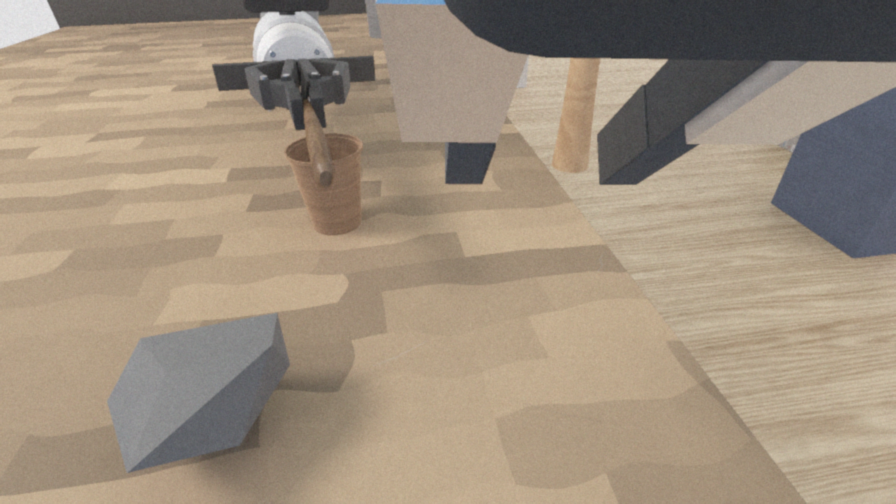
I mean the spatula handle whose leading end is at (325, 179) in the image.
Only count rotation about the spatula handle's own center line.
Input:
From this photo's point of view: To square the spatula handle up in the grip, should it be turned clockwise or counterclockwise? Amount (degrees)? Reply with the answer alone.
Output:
counterclockwise, 11°
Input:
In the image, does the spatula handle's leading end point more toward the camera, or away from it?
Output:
toward
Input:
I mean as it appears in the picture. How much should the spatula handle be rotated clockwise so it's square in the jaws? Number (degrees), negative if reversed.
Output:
-11
